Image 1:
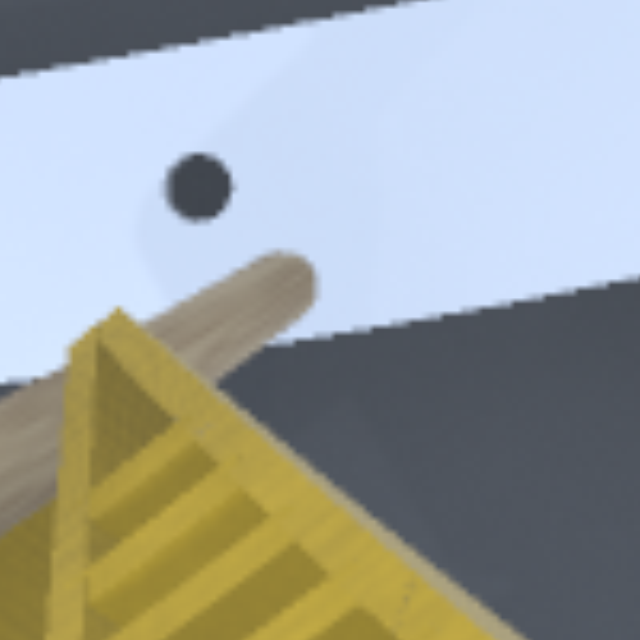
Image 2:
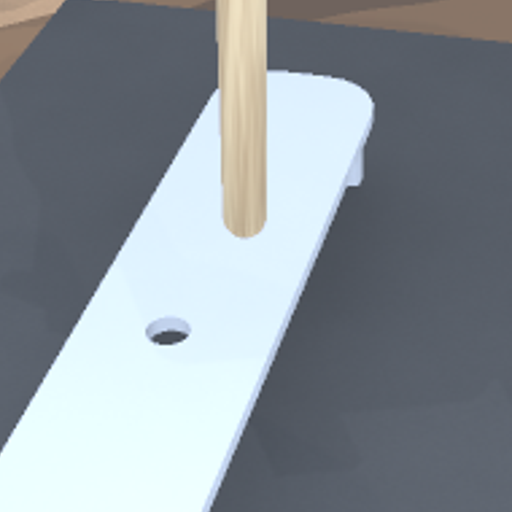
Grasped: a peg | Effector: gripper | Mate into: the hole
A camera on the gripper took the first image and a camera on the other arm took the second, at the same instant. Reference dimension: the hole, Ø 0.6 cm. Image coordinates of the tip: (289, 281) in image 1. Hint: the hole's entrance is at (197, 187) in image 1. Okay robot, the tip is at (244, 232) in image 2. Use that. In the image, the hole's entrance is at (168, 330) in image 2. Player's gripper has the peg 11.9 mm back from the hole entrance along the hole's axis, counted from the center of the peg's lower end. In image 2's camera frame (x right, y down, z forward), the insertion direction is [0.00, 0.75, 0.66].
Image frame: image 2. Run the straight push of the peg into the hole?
Not yet. Tilt the peg's rear end 2 degrees to the left and 8 degrees further from the camera, pivoting on its tip. Move the peg 11.2 mm to the left and 4.4 mm nearer to the camera. Then slide it straight in.
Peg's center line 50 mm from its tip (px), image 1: (82, 414)
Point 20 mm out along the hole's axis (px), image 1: (152, 188)
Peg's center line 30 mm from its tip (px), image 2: (242, 41)
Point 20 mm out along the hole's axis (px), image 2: (153, 206)
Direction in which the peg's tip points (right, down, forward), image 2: [-0.05, 0.66, 0.75]
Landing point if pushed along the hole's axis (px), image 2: (249, 303)
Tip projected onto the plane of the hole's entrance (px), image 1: (306, 274)
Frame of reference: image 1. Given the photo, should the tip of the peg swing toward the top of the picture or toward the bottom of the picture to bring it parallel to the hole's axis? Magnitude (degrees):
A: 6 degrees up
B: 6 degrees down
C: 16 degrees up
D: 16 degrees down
B
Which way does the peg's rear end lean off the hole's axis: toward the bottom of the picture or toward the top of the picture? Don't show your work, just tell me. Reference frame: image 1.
Down
